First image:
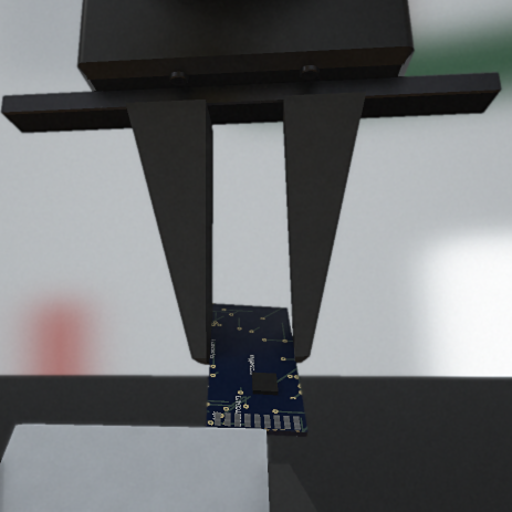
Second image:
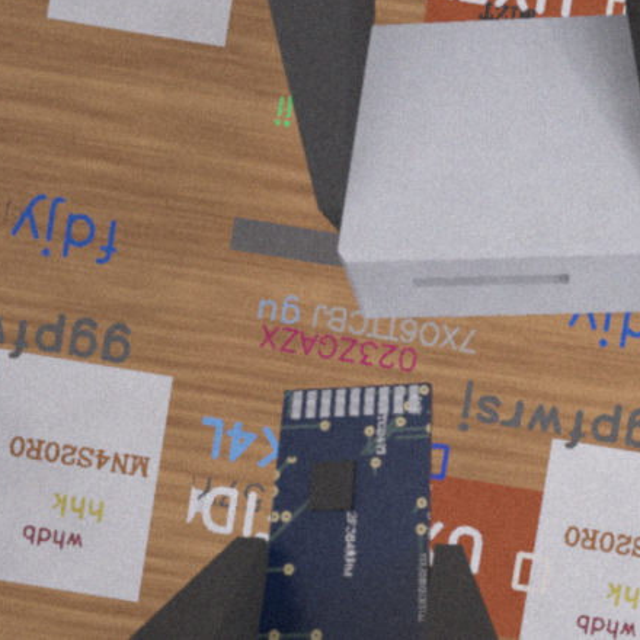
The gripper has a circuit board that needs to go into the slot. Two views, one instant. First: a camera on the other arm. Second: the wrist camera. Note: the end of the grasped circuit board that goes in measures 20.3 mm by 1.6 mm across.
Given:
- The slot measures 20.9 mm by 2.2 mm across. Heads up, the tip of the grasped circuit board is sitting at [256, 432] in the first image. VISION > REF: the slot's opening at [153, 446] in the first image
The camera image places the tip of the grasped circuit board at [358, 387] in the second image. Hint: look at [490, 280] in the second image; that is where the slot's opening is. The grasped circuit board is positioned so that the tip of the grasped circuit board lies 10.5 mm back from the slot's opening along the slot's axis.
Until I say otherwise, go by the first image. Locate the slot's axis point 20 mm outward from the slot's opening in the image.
[166, 359]

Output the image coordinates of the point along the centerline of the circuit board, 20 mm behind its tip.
[253, 366]

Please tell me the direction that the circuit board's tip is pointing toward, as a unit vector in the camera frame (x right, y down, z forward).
[0.01, 0.38, -0.93]

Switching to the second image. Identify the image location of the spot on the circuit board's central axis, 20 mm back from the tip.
[348, 546]

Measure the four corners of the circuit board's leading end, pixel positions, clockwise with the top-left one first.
[284, 389], [430, 381], [432, 385], [288, 392]

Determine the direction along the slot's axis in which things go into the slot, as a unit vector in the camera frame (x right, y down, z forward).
[0.01, -0.80, 0.60]

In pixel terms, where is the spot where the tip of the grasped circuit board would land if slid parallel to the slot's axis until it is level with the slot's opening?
[366, 320]

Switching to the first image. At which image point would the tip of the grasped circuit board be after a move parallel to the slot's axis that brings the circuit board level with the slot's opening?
[257, 481]

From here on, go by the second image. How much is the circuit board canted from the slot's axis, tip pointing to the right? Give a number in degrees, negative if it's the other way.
-2

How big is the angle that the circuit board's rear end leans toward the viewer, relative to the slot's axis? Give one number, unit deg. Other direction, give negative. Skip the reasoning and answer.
-9

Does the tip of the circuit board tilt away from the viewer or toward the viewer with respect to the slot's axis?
toward

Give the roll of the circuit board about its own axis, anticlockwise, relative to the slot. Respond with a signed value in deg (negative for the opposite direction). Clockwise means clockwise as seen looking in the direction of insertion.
3

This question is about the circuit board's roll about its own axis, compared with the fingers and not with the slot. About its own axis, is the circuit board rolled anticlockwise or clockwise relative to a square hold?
anticlockwise

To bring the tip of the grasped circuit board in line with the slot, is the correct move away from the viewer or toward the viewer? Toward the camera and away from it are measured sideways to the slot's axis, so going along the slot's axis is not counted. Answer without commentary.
toward
